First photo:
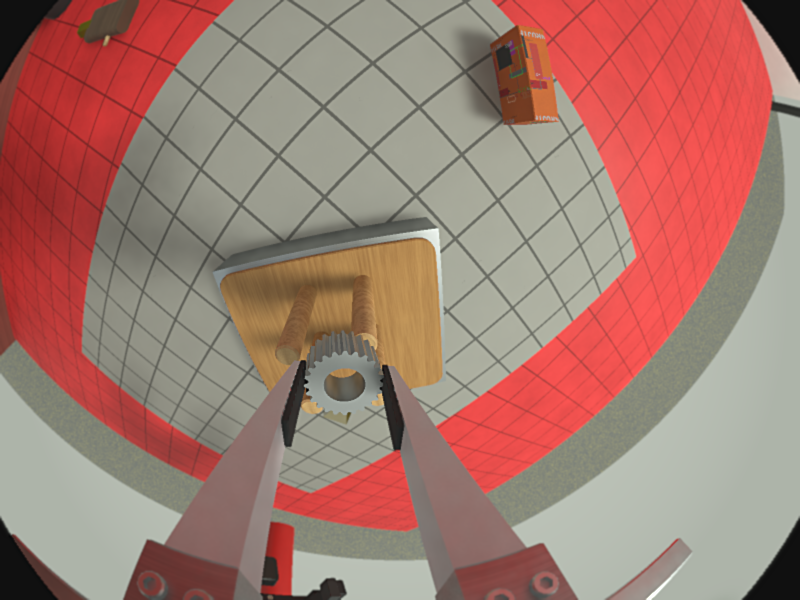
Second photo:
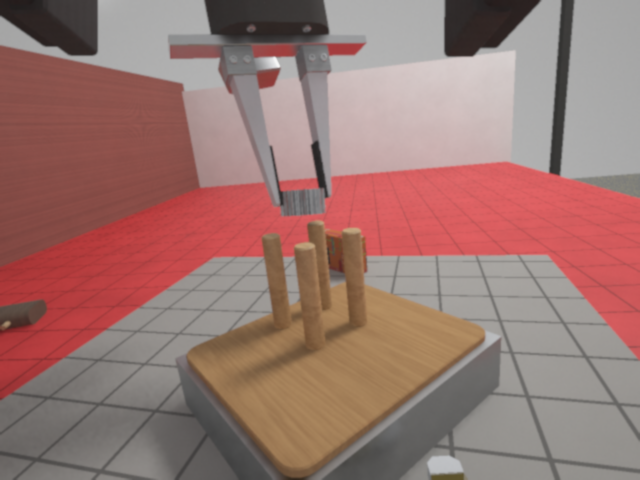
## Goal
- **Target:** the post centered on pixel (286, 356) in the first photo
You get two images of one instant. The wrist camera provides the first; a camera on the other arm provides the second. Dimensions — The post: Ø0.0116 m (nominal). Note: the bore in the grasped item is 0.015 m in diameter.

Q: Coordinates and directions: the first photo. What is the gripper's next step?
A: Tilt the grasped item's tail end 4° left and 10° away from the camera, pivoting on its leading end. Shift the grasped item 23 mm left and 10 mm away from the camera. Then push it straight on.
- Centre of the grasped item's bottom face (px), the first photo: x=342, y=362
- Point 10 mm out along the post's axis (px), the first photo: x=282, y=372
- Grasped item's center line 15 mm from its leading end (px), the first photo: x=344, y=384
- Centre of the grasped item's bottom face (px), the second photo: x=303, y=214
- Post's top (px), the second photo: x=270, y=235
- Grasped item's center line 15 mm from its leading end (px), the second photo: x=301, y=191
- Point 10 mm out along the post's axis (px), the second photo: x=268, y=219
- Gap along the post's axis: 8 mm
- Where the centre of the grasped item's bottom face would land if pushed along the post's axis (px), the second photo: x=304, y=225
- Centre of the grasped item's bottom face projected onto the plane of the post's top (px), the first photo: x=342, y=350
